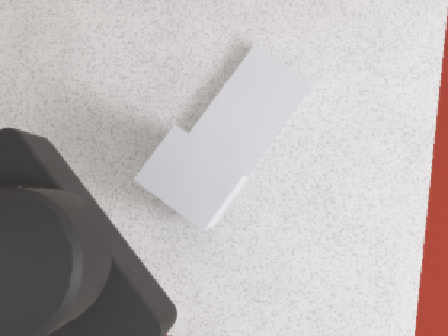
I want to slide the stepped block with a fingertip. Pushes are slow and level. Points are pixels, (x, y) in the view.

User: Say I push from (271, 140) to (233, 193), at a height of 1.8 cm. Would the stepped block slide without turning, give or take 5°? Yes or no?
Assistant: No

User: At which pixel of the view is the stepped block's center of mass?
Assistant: (209, 162)

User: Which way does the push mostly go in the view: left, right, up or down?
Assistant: down
